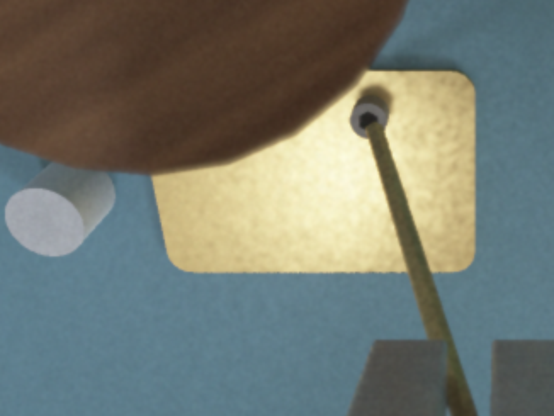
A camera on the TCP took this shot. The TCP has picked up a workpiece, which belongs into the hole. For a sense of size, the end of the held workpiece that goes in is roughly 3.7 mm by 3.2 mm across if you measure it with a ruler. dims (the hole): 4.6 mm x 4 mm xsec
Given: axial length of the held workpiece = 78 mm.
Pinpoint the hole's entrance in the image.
(368, 121)

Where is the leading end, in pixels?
(374, 129)

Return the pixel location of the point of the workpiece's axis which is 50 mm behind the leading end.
(432, 316)

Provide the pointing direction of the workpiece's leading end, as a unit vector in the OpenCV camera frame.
[-0.26, -0.65, 0.72]

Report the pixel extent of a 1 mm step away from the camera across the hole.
4.5

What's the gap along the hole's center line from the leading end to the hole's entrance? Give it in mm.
11.4 mm

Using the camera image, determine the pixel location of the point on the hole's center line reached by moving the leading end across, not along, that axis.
(361, 142)

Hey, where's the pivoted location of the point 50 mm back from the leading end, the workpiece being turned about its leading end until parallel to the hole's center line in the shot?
(336, 258)

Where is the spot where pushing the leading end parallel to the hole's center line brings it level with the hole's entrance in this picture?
(380, 109)

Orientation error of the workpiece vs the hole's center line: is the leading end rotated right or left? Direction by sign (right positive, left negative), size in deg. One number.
-19

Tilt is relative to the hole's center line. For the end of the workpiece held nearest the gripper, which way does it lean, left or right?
right

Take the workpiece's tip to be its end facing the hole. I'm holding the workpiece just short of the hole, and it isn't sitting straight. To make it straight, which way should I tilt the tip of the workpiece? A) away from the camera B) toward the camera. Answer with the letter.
A

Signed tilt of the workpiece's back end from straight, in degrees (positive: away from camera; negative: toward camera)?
+8°

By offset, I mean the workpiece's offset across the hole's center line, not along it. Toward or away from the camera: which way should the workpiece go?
Away from the camera

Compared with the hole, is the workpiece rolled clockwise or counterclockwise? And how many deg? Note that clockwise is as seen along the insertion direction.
0 degrees

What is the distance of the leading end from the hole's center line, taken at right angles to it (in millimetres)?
3.8 mm
